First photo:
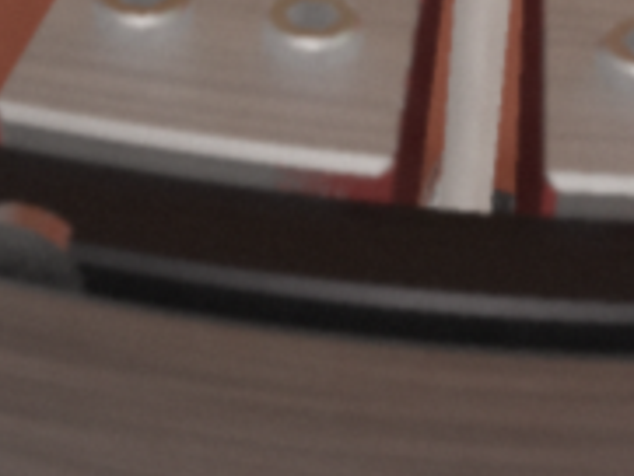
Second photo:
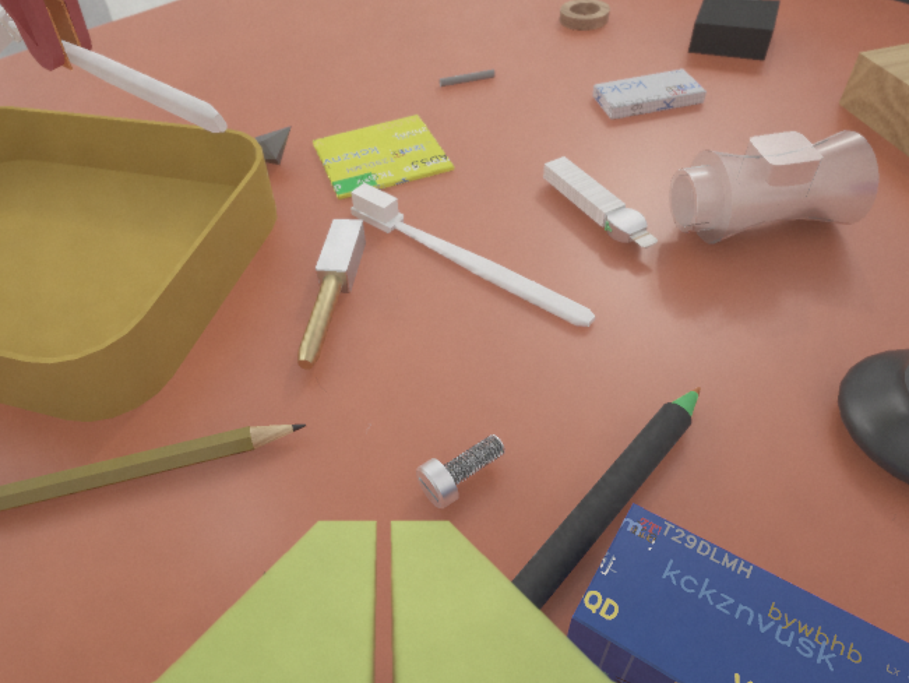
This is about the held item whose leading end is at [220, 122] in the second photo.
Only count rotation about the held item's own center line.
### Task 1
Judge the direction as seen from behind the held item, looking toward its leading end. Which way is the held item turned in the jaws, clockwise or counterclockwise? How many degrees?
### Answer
Clockwise, 19 deg
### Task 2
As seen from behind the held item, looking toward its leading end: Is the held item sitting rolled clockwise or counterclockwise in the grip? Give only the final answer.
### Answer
Clockwise
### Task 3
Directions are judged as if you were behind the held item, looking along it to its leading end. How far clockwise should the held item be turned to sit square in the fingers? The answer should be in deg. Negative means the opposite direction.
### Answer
-19
